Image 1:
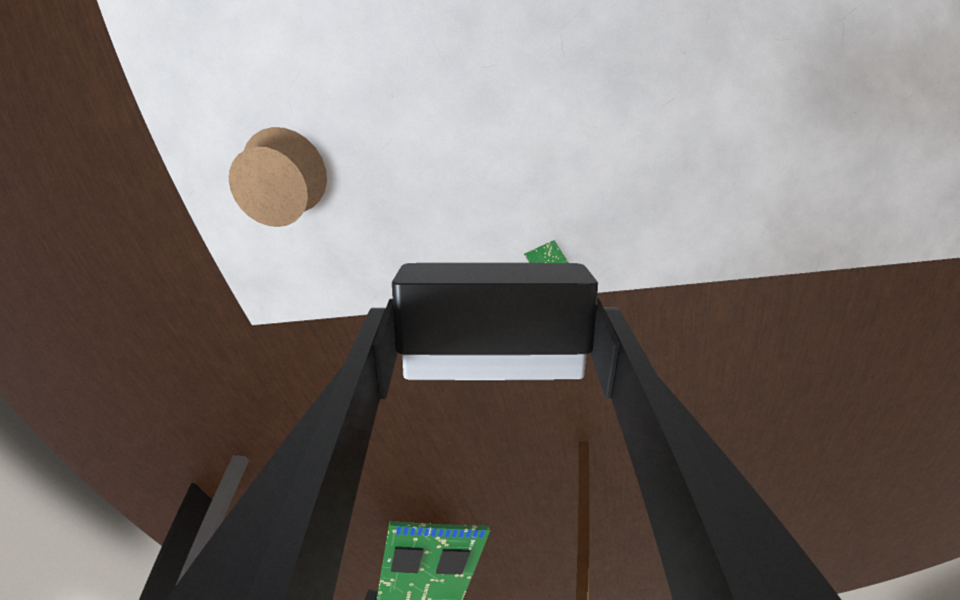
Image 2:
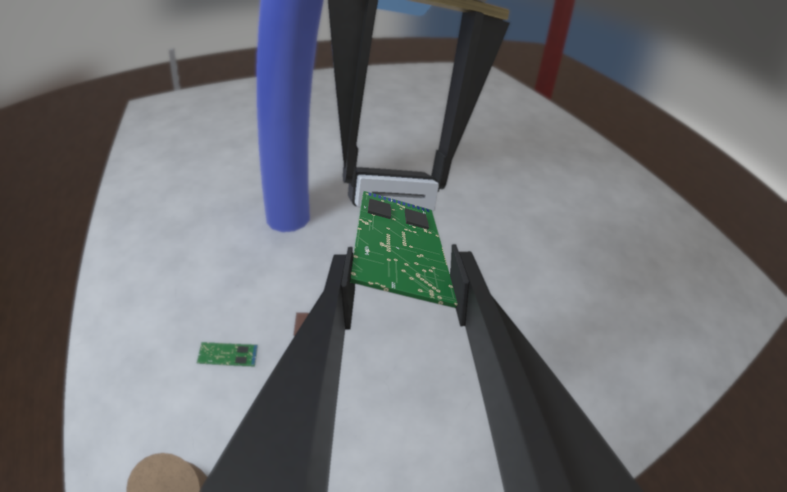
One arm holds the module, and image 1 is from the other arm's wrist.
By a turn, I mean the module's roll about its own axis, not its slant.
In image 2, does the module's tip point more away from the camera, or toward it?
Away
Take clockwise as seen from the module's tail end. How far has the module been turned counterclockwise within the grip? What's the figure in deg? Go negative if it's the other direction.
-18
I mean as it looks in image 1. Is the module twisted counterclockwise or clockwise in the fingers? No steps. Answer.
Counterclockwise
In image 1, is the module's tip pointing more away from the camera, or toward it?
Toward
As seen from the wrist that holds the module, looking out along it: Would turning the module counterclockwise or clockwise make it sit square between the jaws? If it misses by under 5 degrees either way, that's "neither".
Counterclockwise
